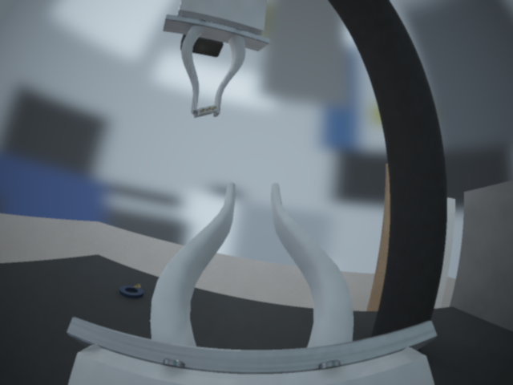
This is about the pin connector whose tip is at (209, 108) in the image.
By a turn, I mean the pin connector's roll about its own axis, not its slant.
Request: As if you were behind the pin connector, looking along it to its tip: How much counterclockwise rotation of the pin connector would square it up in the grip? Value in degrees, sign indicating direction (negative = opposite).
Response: 20
